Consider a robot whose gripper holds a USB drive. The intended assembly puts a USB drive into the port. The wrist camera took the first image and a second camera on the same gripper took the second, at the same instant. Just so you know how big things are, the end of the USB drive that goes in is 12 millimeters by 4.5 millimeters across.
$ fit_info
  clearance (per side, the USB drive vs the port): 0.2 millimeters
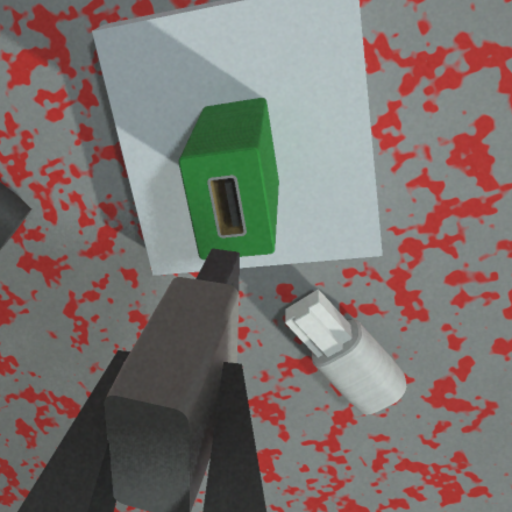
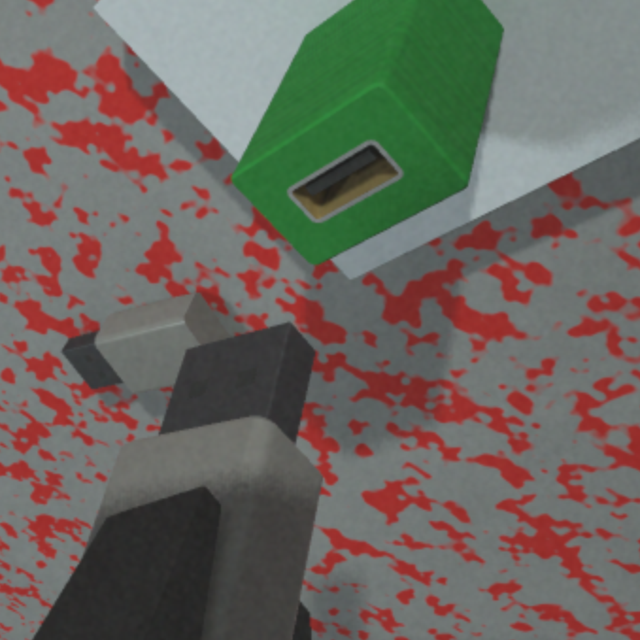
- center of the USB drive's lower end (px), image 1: [225, 283]
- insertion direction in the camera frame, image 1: [0.20, -0.41, 0.89]
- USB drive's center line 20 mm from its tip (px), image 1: [189, 365]
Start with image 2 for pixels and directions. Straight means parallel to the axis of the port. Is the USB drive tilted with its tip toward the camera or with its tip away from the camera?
It's tilted 5° with its tip toward the camera.
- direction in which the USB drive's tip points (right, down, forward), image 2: [0.26, -0.72, 0.65]
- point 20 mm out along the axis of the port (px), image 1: [215, 256]
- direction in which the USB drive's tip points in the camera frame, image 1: [0.33, -0.40, 0.86]
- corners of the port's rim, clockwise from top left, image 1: [209, 180], [234, 177], [244, 233], [220, 235]
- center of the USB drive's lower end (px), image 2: [249, 349]
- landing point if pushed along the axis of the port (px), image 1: [240, 203]
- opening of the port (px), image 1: [227, 207]
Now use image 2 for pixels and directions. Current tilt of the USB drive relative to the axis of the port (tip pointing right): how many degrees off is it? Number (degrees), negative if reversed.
-6
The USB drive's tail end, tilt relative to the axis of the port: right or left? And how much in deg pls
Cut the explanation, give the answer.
6° right
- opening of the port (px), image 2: [343, 183]
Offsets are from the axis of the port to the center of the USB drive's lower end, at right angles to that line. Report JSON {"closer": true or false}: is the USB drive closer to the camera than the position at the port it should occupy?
{"closer": true}
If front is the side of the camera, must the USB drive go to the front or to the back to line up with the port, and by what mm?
To the back, 0.9 mm.
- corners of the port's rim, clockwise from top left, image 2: [290, 191], [372, 142], [400, 173], [316, 220]
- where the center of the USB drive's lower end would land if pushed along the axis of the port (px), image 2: [324, 168]
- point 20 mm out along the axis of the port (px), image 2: [299, 297]
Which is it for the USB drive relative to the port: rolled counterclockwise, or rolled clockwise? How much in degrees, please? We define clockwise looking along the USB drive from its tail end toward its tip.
11° clockwise
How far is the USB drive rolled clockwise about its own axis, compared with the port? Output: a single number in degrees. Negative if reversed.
11
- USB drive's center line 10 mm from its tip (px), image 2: [225, 438]
